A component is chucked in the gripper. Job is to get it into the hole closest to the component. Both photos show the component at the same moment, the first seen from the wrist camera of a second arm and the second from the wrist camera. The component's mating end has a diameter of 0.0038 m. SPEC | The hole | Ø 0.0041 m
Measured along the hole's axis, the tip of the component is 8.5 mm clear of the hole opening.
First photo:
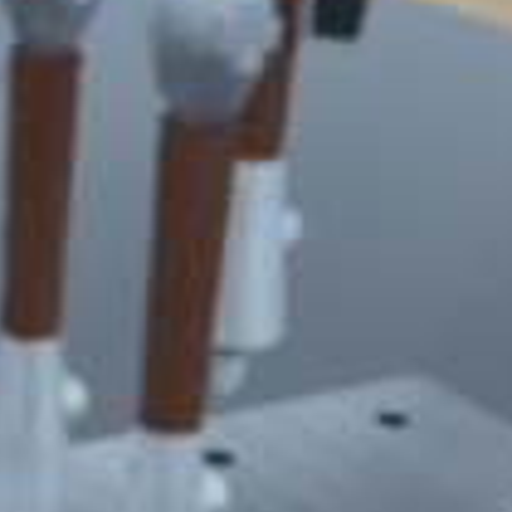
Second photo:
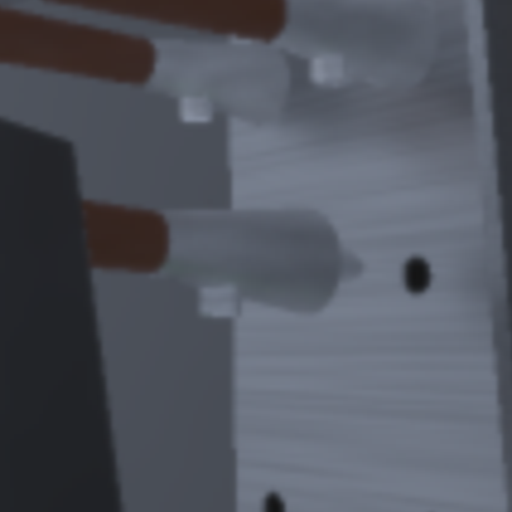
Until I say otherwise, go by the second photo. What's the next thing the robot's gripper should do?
It's lined up and straight, so slide it straight in.
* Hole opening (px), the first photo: (217, 457)
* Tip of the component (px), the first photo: (224, 391)
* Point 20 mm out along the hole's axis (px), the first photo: (236, 296)
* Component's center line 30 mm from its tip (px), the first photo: (255, 131)
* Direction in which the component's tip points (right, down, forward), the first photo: [-0.06, 0.84, 0.53]
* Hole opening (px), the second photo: (416, 275)
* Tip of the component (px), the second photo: (358, 267)
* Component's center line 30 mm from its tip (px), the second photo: (131, 239)
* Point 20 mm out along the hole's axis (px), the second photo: (276, 258)
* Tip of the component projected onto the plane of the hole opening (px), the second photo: (416, 274)
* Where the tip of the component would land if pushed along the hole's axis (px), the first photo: (217, 458)
